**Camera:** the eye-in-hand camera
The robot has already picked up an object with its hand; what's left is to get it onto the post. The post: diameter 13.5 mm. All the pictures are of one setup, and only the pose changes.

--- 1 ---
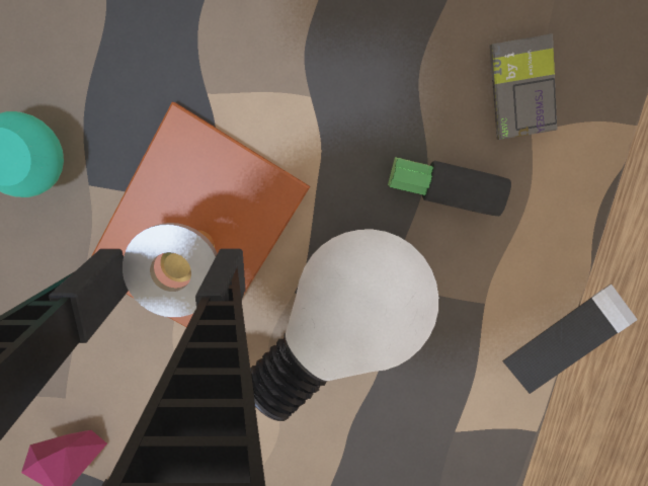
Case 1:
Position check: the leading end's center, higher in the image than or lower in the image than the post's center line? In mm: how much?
0.0 mm
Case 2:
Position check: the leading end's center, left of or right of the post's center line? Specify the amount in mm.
0.0 mm
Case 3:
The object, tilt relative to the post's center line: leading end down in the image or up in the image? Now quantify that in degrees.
0°
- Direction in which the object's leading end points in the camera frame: [0.00, -0.24, 0.97]
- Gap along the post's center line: 3.6 mm

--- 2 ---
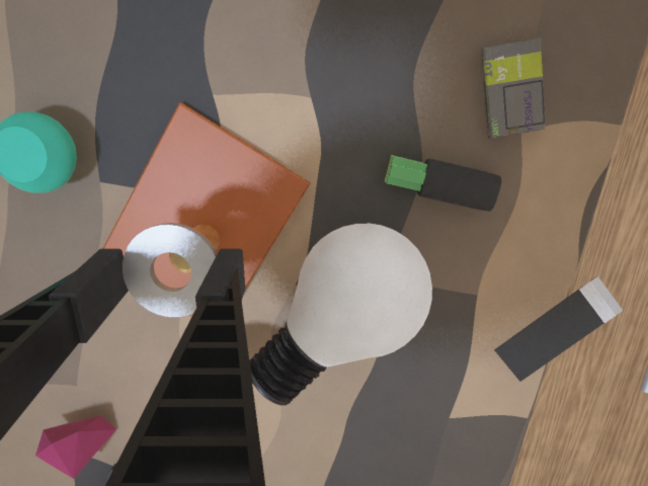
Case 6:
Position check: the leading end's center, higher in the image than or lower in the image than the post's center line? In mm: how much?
Lower, 0.1 mm
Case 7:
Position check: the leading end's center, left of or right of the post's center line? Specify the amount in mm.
Right, 0.2 mm
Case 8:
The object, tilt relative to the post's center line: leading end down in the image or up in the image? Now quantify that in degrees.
0°
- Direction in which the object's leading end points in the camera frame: [0.00, -0.25, 0.97]
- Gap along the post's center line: 14.4 mm

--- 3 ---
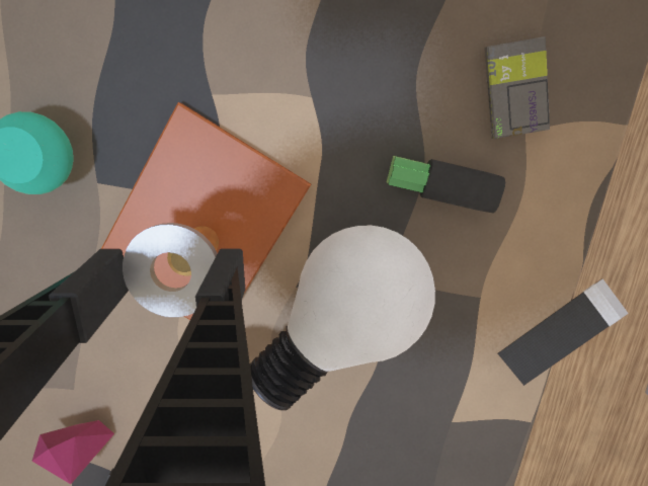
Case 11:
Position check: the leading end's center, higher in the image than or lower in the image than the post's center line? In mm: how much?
0.0 mm
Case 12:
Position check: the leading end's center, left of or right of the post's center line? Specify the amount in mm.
Left, 0.2 mm
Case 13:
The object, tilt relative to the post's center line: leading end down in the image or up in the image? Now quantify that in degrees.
0°
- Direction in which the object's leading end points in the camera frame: [0.01, -0.25, 0.97]
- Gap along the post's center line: 10.8 mm

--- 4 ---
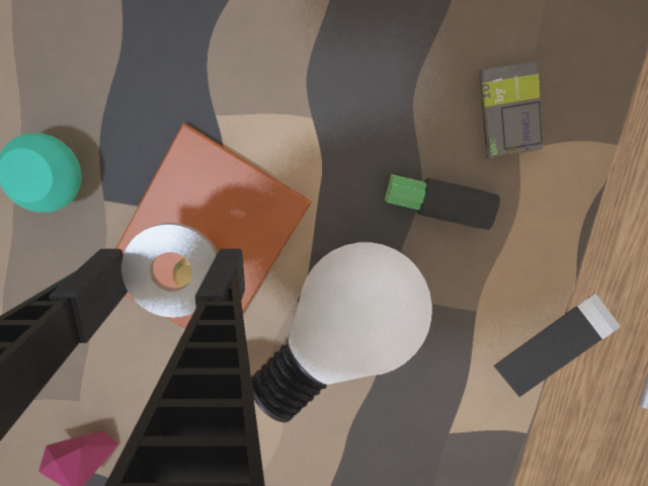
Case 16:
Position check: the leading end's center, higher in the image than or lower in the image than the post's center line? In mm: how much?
Higher, 7.7 mm
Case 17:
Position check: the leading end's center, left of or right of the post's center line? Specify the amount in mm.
Left, 0.3 mm
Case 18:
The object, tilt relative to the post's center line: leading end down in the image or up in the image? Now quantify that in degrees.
0°
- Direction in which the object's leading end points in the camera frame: [-0.07, -0.24, 0.97]
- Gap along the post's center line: 15.2 mm

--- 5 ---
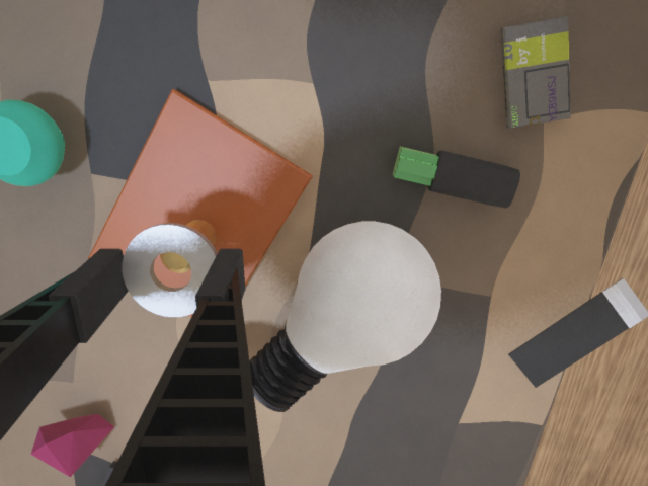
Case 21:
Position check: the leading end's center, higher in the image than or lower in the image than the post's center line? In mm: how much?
Lower, 3.1 mm
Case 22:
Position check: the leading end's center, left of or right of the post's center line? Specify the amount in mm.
Right, 0.1 mm
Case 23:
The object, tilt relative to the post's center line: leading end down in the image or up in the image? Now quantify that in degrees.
Down, 2°
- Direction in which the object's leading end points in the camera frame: [-0.02, -0.25, 0.97]
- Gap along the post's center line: 3.6 mm

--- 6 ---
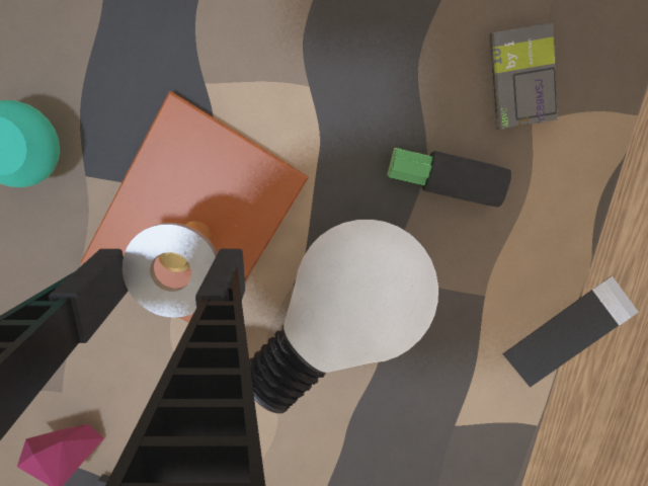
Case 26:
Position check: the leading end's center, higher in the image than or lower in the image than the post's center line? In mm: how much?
Lower, 4.1 mm
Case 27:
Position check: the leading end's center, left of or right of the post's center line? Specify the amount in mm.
Right, 0.5 mm
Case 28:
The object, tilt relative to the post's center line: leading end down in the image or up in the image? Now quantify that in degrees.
Down, 1°
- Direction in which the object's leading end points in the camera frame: [-0.01, -0.23, 0.97]
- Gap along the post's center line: 2.7 mm
